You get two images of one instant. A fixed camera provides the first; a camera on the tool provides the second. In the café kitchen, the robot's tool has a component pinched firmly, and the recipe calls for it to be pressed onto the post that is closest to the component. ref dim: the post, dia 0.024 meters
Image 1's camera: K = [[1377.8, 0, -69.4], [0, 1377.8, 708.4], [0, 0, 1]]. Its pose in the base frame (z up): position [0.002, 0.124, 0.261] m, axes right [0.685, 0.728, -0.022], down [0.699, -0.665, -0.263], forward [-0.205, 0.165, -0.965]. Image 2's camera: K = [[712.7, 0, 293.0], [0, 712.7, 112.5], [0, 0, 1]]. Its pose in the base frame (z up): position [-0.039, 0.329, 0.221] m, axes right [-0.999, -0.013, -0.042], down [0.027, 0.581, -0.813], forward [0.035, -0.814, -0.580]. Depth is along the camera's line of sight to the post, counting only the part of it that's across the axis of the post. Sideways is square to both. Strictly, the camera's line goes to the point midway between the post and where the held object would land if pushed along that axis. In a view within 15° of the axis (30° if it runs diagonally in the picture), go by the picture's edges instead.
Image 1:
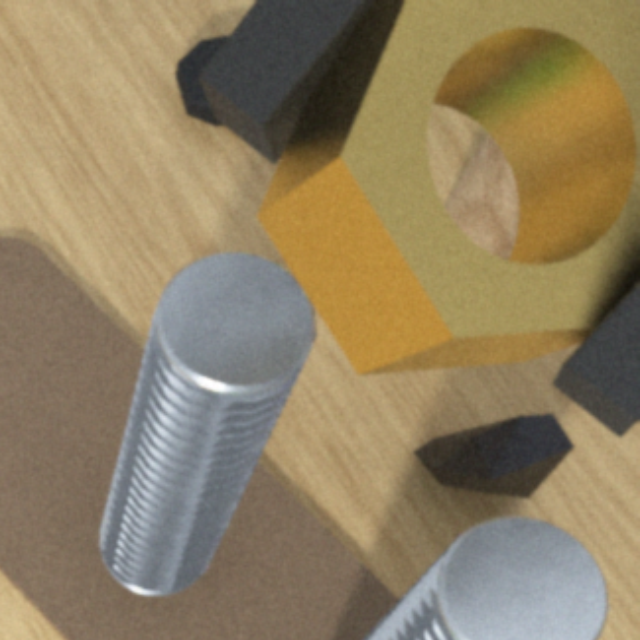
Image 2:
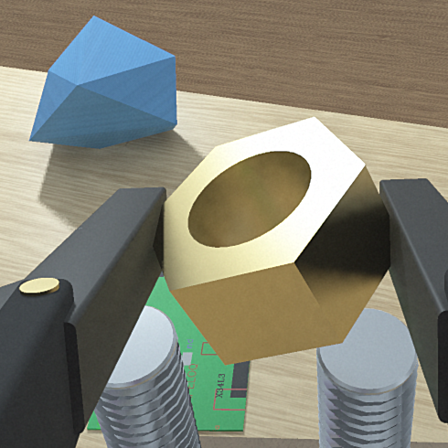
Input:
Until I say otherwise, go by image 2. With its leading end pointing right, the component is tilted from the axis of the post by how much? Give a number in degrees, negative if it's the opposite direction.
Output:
+21
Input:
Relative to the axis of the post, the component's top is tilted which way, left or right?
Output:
left
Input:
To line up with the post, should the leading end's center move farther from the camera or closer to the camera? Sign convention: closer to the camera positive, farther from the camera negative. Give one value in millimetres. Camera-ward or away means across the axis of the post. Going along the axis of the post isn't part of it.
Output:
-8.0
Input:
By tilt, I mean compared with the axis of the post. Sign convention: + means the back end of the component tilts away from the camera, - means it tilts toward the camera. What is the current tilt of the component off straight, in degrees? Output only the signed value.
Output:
+2
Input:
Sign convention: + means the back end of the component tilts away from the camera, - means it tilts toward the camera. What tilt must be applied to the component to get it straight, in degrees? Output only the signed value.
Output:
-2
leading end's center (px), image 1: (427, 207)
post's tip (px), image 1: (236, 318)
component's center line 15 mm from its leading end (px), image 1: (502, 164)
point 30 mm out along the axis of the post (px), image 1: (282, 189)
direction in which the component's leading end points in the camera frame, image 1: [-0.20, -0.04, 0.98]
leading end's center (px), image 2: (294, 271)
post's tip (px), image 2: (367, 346)
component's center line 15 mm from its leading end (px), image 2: (261, 216)
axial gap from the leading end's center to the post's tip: 34.1 mm
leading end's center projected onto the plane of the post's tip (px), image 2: (301, 376)
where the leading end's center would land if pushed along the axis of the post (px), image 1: (350, 353)
